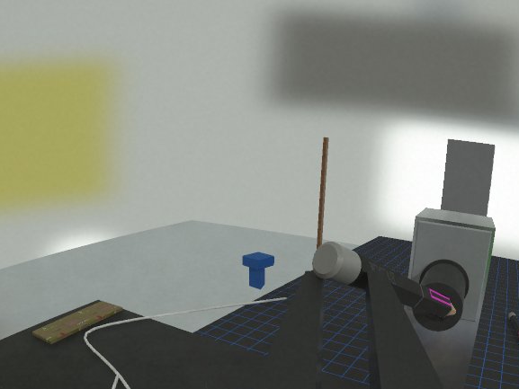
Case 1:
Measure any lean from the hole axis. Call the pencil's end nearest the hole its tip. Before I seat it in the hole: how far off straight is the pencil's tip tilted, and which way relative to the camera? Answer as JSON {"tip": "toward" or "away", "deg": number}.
{"tip": "away", "deg": 24}

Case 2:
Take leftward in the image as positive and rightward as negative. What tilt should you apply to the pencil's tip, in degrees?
21°

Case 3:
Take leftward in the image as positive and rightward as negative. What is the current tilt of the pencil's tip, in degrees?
-21°

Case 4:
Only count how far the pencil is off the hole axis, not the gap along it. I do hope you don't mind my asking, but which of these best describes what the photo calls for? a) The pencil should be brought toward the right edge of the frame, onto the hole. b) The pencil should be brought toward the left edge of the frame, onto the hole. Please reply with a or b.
b

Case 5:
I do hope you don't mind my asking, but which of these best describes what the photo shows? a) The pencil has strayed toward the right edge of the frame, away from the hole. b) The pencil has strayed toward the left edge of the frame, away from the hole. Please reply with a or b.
a

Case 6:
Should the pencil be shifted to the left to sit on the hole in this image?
Yes
